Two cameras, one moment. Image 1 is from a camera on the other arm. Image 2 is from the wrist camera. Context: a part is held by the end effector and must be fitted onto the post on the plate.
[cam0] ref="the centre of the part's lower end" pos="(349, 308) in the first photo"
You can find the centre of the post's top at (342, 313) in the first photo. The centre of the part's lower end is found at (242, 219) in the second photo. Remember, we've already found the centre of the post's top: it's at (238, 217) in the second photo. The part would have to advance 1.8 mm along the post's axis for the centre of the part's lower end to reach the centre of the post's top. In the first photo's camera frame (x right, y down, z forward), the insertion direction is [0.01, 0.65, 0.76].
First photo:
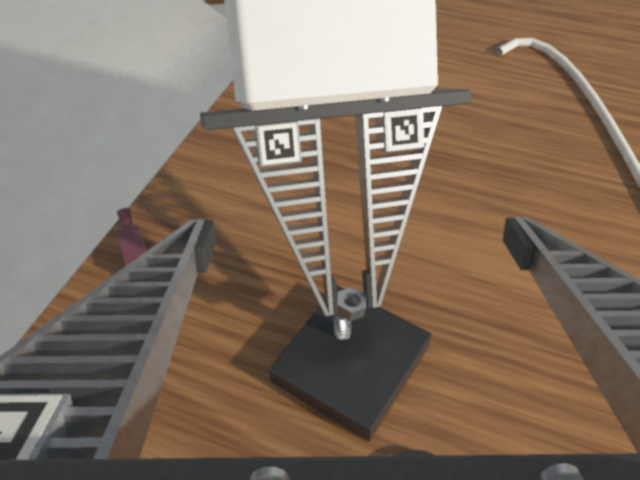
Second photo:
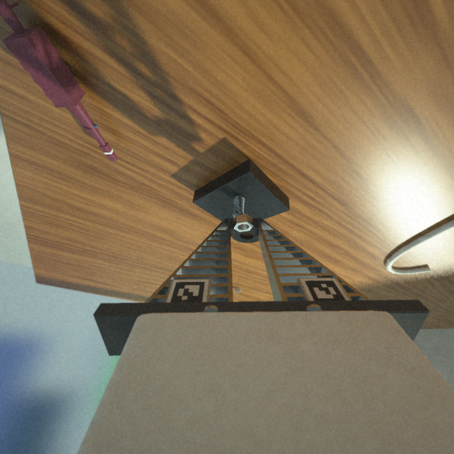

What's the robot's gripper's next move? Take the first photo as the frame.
Swing the part's tail end 7° left and 3° towards the camera, pivoting on its leading end. Move the part 3.1 mm left and 1.3 mm towards the camera. Then guide it straight on.
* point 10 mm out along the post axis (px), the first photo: (343, 300)
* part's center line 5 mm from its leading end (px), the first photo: (351, 302)
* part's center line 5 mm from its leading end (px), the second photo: (243, 224)
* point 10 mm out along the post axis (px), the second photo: (237, 228)
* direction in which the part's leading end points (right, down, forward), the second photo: [-0.05, -0.86, 0.51]
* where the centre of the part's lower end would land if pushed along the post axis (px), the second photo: (242, 217)
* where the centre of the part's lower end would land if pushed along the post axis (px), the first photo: (349, 310)
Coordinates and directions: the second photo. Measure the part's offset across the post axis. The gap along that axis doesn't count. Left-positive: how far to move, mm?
3.4 mm
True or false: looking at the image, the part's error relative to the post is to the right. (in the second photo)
True
